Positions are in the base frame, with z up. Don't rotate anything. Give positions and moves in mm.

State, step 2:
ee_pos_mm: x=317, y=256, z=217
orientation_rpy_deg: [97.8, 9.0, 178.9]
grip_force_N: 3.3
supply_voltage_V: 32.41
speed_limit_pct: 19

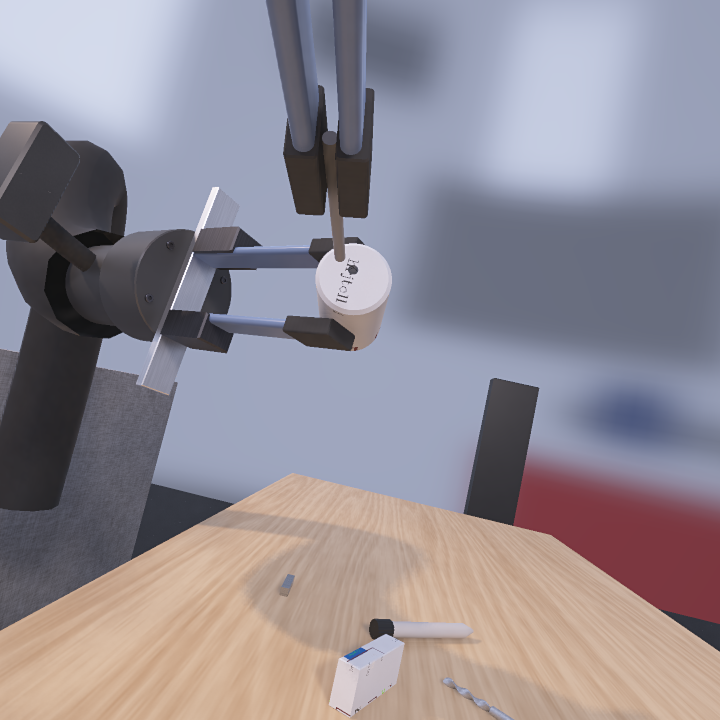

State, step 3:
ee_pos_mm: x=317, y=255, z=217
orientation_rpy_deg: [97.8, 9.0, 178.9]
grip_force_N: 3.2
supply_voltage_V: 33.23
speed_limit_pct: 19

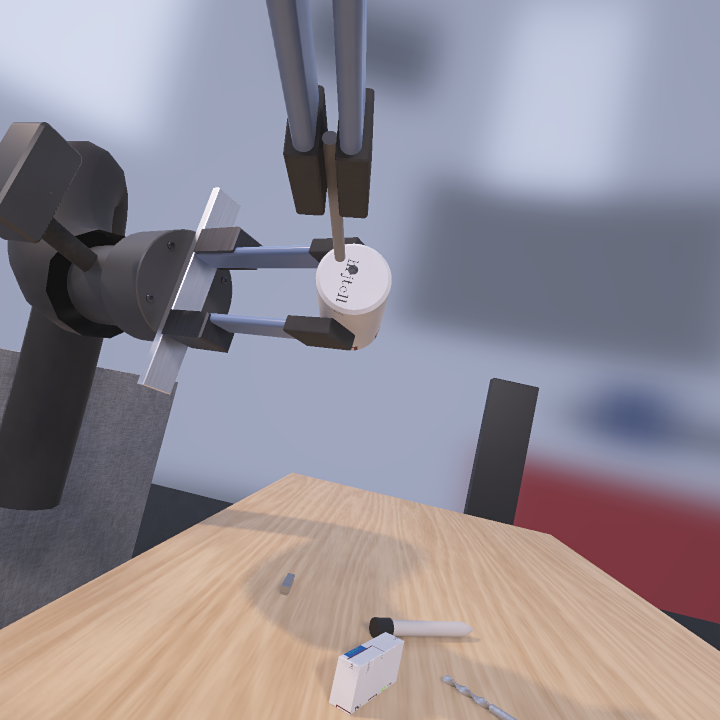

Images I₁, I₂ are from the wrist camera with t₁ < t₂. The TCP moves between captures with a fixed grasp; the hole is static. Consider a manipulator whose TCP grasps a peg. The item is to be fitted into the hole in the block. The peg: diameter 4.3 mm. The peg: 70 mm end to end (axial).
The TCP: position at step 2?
x=317, y=256, z=217
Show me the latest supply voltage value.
33.23 V
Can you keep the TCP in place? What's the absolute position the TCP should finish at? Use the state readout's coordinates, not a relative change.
x=317, y=255, z=217
